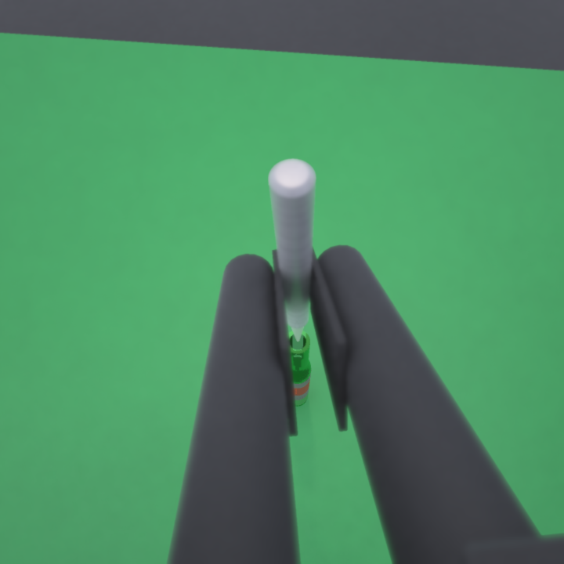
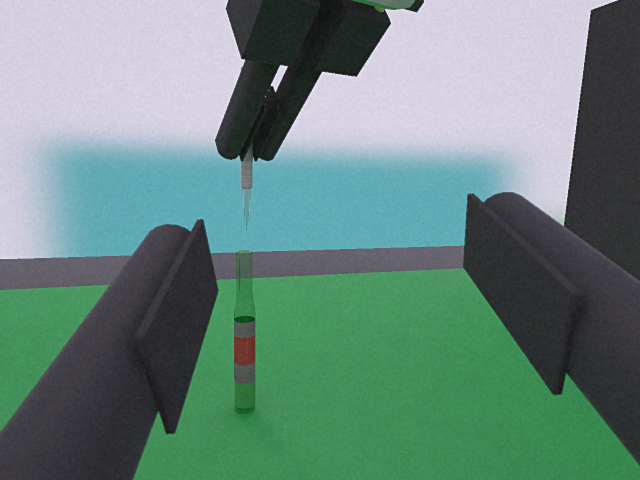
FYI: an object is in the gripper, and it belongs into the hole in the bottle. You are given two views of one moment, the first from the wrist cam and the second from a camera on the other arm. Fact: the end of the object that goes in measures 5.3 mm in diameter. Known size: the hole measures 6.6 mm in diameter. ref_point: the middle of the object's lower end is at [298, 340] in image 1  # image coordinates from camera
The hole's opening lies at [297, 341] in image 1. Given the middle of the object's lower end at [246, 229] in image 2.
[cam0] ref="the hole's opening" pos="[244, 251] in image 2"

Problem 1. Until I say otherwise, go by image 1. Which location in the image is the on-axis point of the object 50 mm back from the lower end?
[295, 283]
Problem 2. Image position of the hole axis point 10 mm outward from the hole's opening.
[297, 332]
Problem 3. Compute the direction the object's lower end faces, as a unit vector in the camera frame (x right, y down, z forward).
[0.05, 0.39, 0.92]
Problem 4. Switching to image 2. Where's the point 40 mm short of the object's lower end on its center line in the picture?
[246, 159]
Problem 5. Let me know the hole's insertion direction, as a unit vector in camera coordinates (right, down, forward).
[-0.03, 0.98, 0.18]
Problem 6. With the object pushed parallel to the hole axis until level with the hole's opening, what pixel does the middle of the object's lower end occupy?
[246, 252]
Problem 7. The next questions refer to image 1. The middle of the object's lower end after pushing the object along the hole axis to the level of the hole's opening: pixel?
[297, 351]
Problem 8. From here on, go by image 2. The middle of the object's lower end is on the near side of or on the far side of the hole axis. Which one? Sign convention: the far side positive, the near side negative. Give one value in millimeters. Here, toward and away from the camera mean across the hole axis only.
-3.9
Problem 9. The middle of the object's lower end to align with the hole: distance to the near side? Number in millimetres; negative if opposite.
-3.9
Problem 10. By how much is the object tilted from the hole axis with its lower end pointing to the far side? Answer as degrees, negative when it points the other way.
4
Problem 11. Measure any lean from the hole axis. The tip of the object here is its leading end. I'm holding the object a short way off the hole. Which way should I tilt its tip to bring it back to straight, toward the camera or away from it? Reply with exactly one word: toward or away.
toward
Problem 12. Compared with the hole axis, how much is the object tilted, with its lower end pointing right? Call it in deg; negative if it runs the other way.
0
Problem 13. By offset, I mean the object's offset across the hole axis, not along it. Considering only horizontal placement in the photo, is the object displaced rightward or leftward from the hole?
It's displaced rightward.
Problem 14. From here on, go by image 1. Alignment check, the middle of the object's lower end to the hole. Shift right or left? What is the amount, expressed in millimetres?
left, 0.1 mm
